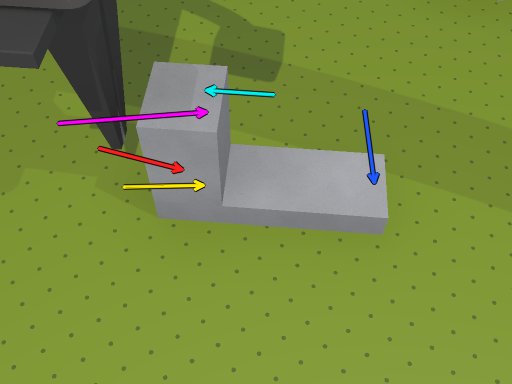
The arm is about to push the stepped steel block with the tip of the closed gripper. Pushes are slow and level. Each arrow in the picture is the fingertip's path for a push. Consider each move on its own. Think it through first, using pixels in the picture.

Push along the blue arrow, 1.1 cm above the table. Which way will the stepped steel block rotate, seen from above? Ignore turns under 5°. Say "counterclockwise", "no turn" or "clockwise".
Center of mass: [232, 162]
Path: [364, 111] to [374, 182]
Looking along the push, its line passes 7.3 cm left of the center of mass.
Pushing on the left turns it clockwise.
Answer: clockwise

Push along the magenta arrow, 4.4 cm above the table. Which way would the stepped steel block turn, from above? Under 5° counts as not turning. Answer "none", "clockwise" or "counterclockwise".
Center of mass: [232, 162]
Path: [58, 123] to [206, 112]
Looking along the push, its line passes 1.8 cm left of the center of mass.
Pushing on the left turns it clockwise.
Answer: clockwise
